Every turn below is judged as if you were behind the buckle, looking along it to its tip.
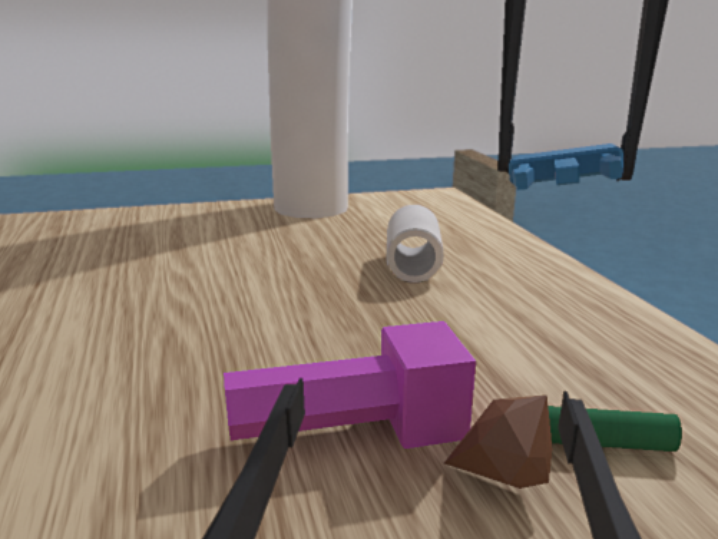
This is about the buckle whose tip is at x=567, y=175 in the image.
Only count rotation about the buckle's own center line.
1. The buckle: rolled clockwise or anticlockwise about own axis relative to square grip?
clockwise

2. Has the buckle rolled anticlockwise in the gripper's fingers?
no
